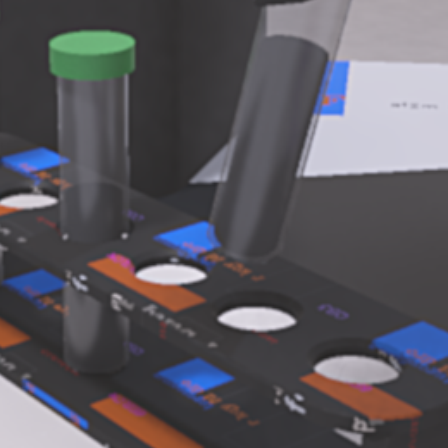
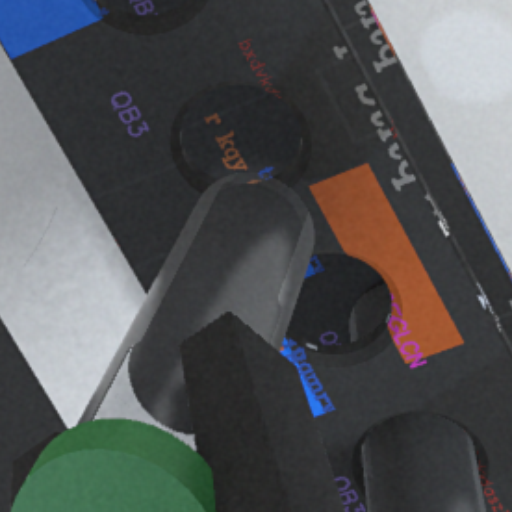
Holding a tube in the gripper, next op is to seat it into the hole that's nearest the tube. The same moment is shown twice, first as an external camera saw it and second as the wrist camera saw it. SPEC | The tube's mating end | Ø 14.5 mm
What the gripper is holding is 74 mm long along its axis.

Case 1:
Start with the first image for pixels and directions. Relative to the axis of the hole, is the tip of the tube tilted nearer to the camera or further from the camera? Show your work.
If it were straight, the tube would be seen about 67° from end-on
It's seen about 60° from end-on
Its tail end leans 67 - 60 = 7° nearer to the camera, so its tip points further from the camera
Answer: further

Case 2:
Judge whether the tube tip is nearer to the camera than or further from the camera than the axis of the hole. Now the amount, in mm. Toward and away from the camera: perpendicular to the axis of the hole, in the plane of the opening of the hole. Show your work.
The first image: tip at (243, 244), hole at (257, 309)
The second image: tip at (253, 228), hole at (240, 143)
Let g be the gap along the axis, d the offset away from the first image's camera, and s the offset to the right in the first image
s ≈ -3.0 mm
In the first image it looks 12.2 mm out along the axis: 0.9 g + 0.43 d = 12.2
In the second image it looks 9.9 mm out along the axis: 0.48 g + 0.85 d - 0.24 s = 9.9
Solving: g = 11.5 mm, d = 4.3 mm
Answer: further, 4.3 mm

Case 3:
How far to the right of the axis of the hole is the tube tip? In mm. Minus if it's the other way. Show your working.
Tip at (243, 244), hole at (257, 309)
Gap along the axis ≈ 11.4 mm
Pushed straight in, it lands at (241, 298)
Its miss has a component of 15.7 px to the left
Scale that way ≈ 5.28 px/mm
Offset = 15.7 / 5.28 = 3.0 mm
Answer: -3.0

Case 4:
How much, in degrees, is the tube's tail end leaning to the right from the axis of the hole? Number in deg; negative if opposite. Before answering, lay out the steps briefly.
Tip at (243, 244)
30 mm back along its center line: (280, 105)
If it were straight, that would be at (247, 93)
The difference has a component of 33.2 px to the right
At about 5.6 px/mm, that's 33.2 / 5.6 = 5.9 mm
Its tail end leans asin(5.9 / 30) = 11° that way, so its tip points to the left
Answer: 11

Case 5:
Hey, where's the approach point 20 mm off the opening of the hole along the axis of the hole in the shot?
(260, 211)

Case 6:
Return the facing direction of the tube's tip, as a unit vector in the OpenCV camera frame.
[-0.14, 0.84, 0.53]

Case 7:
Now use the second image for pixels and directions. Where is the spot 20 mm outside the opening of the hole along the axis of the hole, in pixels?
(240, 228)

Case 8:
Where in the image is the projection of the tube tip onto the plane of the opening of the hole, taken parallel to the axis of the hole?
(253, 180)

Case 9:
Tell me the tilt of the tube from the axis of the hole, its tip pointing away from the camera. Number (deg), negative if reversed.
11

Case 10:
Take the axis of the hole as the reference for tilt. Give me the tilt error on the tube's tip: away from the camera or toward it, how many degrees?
Away from the camera, 11°
